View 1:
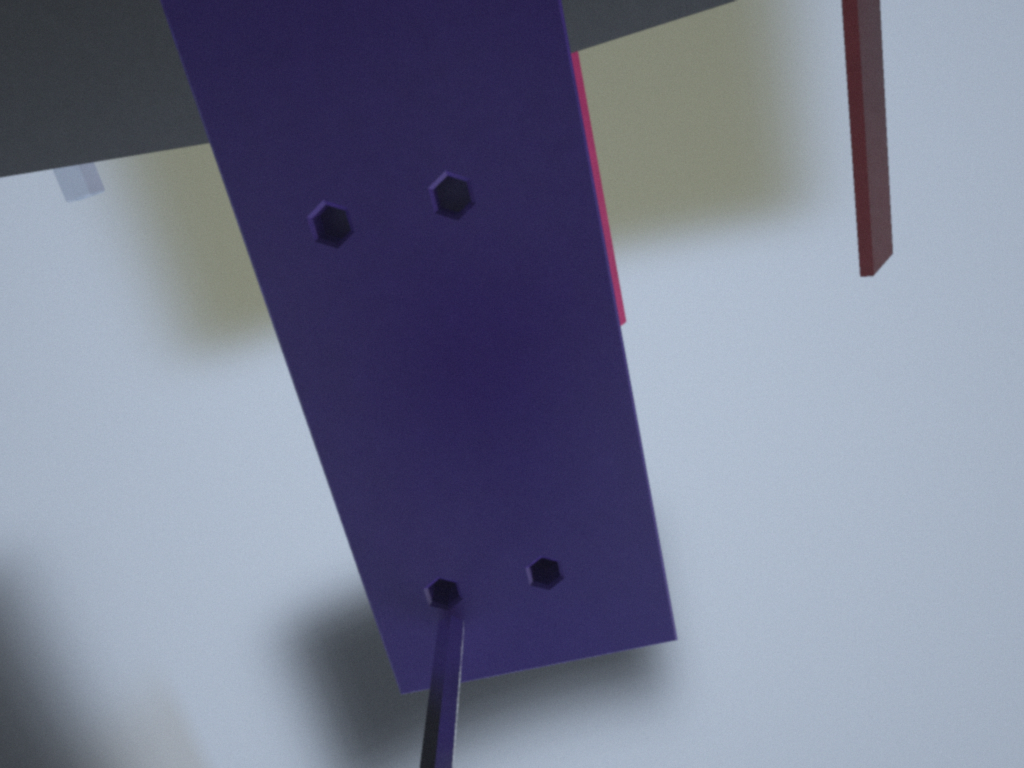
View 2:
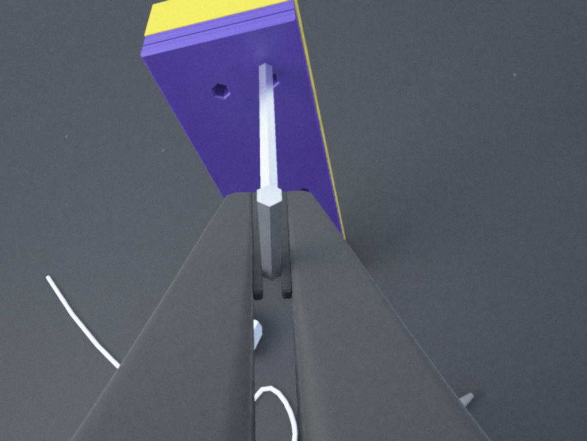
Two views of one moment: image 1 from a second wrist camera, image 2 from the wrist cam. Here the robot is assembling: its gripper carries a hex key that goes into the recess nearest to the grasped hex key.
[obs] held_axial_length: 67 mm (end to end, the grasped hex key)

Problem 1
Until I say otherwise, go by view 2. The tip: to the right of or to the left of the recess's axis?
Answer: left

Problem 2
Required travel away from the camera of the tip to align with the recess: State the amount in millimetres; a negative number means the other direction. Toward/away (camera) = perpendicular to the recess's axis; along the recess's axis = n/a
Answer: 5

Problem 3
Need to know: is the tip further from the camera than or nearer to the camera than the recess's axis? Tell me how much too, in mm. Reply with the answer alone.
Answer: 5 mm nearer

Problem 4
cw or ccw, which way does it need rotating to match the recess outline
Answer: ccw

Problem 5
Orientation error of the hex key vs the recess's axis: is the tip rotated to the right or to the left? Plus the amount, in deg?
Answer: 0 degrees
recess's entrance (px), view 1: [443, 593]
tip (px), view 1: [451, 626]
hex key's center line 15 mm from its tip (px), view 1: [443, 700]
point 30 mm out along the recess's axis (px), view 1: [422, 760]
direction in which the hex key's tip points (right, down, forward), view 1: [-0.01, -0.32, 0.95]
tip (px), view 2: [265, 68]
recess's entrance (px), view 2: [270, 80]
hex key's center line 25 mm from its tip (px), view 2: [267, 128]
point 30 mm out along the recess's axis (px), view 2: [272, 153]
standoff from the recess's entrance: 1 mm
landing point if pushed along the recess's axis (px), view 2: [265, 66]
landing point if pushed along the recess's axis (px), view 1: [451, 621]
